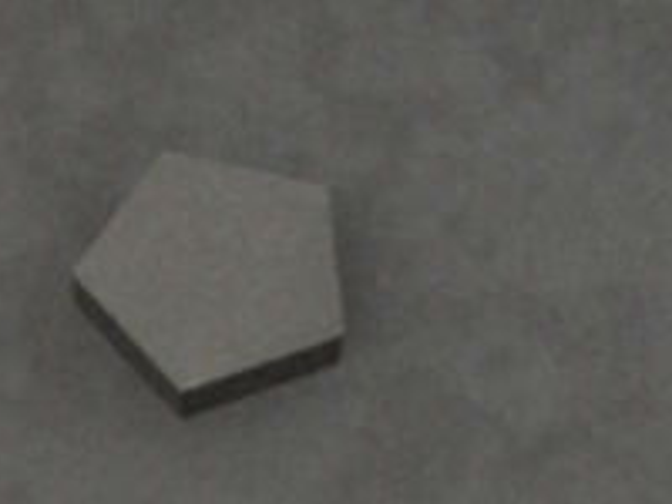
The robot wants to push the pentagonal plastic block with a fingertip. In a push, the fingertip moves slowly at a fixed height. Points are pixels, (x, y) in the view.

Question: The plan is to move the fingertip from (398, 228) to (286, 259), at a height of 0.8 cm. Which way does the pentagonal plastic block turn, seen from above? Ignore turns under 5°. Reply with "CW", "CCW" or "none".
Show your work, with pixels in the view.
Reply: In the view, it goes mostly left.
The center of mass is at (216, 280).
The push's line passes through the center of mass.
Pushing left, through the center of mass, slides it with almost no turn.
Answer: none
